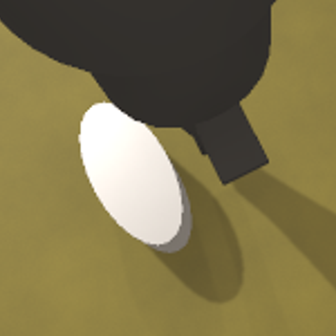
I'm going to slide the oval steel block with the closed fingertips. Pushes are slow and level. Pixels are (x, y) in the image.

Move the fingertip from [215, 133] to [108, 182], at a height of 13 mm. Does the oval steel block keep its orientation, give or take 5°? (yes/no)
no
